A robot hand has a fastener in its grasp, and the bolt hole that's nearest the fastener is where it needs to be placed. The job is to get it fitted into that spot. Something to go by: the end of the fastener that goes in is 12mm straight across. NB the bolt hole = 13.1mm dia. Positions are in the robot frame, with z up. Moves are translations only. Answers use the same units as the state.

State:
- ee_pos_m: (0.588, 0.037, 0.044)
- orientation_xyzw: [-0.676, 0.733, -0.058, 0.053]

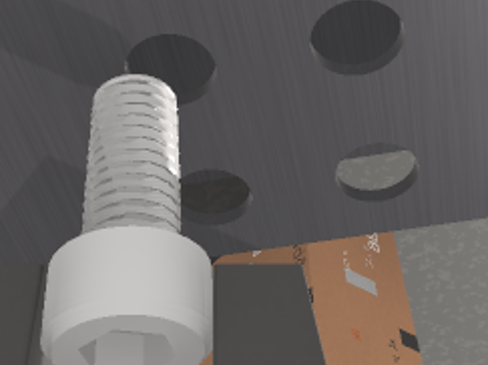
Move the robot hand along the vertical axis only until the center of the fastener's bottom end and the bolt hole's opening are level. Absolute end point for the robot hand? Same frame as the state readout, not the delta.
(0.588, 0.037, 0.039)

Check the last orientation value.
[-0.676, 0.733, -0.058, 0.053]
